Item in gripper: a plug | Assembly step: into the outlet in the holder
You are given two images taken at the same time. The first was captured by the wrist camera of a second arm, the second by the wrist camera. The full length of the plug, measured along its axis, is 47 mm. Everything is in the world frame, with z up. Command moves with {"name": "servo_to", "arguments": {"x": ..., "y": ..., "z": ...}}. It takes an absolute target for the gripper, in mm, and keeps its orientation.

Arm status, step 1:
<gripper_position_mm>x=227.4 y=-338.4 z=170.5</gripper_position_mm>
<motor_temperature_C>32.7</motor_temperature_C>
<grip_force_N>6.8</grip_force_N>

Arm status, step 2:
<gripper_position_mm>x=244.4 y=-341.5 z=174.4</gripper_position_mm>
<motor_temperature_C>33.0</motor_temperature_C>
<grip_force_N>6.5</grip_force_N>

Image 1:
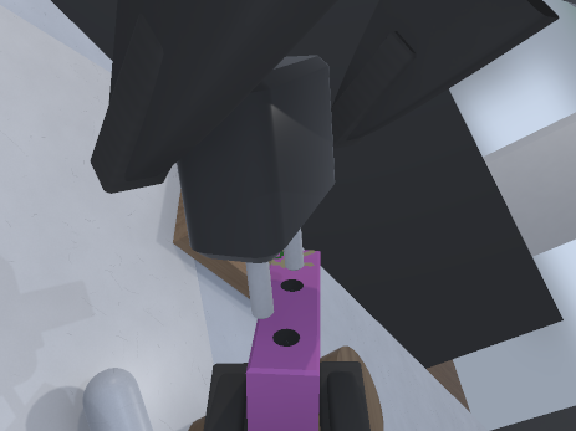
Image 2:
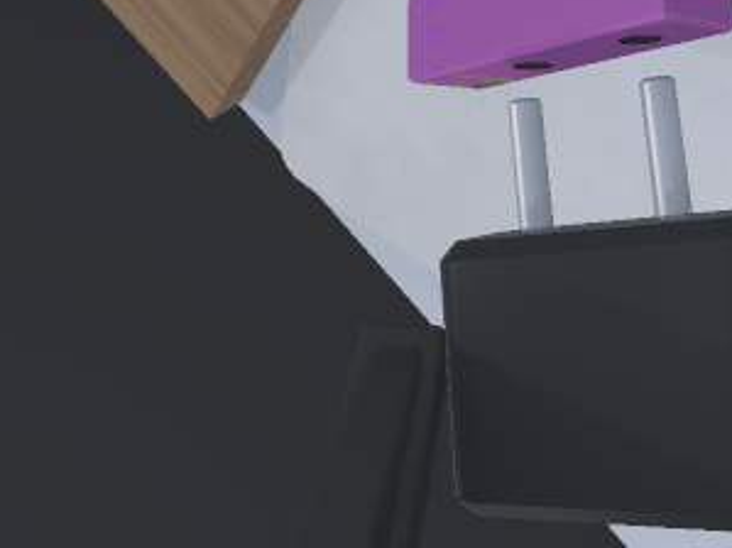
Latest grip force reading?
6.5 N
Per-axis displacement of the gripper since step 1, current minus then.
x=17.0 y=-3.1 z=3.9
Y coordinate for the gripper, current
-341.5 mm
